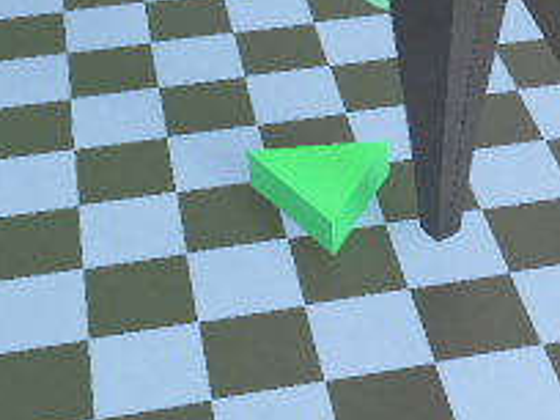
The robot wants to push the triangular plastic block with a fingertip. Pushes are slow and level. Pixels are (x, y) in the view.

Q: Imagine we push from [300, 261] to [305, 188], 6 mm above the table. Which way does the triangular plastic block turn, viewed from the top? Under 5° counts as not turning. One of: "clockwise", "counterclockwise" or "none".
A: none
